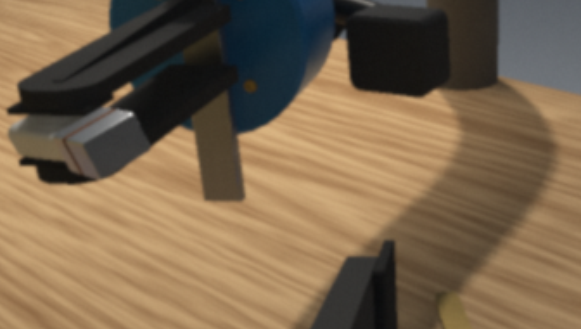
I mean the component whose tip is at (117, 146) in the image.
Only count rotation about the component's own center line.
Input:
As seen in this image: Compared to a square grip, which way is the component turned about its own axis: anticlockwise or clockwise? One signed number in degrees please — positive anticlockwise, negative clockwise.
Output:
+16

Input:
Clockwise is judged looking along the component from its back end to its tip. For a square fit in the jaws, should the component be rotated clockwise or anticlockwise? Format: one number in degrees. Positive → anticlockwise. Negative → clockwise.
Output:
+16

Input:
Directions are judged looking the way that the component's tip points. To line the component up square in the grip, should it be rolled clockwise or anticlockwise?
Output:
Anticlockwise
